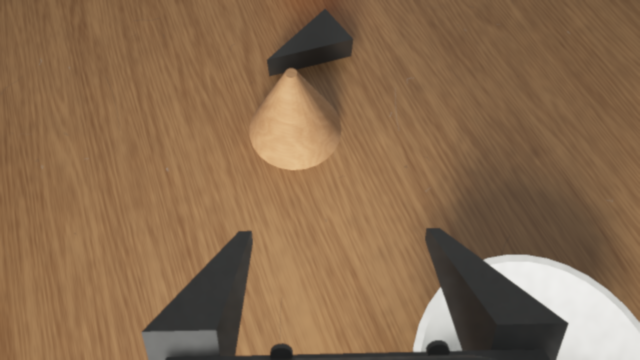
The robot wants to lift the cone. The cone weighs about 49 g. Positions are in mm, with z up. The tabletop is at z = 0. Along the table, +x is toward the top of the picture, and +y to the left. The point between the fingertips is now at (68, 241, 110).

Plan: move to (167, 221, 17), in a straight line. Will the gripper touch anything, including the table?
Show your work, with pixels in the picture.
Path of the gripper's tip: (339, 234) to (356, 133)
Height above the table: 110 mm to 17 mm
After 129 mm, a finger hits the cone at (303, 134).
Answer: Yes.
